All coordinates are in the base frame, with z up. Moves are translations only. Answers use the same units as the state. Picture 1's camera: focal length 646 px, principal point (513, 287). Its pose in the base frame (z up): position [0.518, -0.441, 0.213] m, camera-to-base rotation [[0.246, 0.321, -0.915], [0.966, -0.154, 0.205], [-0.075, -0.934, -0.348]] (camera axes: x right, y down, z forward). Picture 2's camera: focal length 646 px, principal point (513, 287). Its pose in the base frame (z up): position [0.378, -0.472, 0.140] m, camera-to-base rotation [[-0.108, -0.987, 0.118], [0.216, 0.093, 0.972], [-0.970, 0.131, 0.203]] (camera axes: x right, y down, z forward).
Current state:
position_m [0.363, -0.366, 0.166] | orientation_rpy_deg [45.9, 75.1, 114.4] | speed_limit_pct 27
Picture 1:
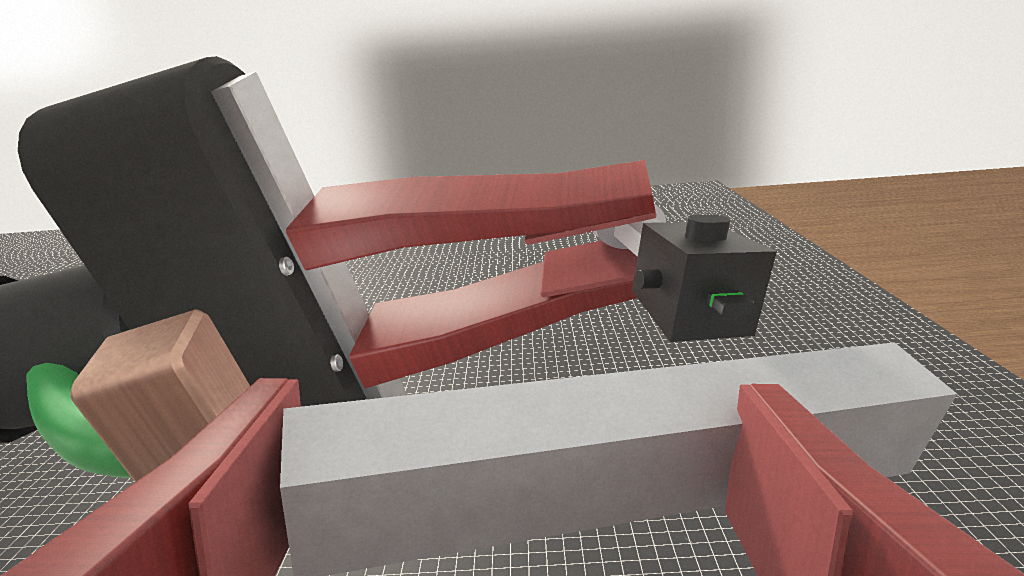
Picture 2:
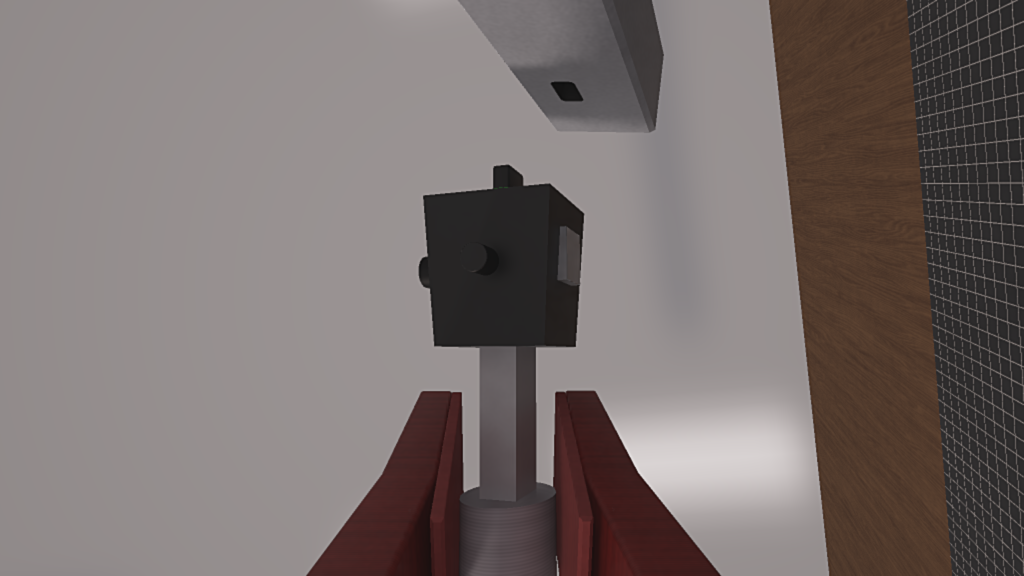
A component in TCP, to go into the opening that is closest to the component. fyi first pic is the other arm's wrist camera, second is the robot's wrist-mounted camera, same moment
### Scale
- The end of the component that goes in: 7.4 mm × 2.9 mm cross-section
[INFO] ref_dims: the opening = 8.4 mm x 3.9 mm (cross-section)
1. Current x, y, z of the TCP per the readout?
[0.363, -0.366, 0.166]

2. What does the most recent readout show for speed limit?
27%
